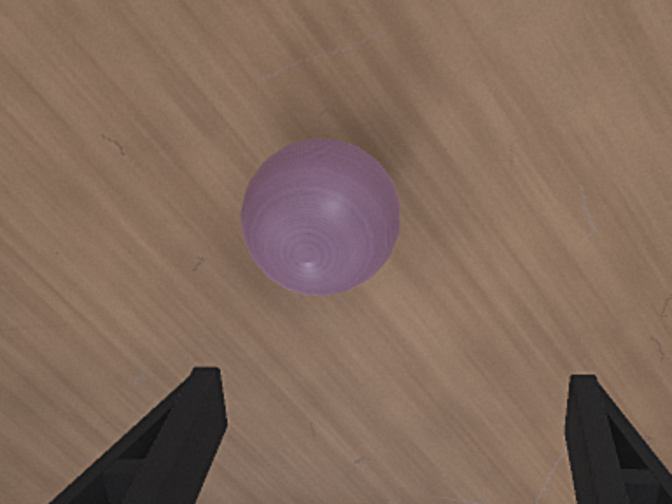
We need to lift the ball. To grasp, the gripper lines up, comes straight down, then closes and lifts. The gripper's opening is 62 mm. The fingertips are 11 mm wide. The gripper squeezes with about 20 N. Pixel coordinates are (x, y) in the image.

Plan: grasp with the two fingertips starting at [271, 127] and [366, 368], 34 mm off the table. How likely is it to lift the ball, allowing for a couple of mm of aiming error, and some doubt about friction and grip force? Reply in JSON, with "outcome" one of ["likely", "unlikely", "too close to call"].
{"outcome": "unlikely"}
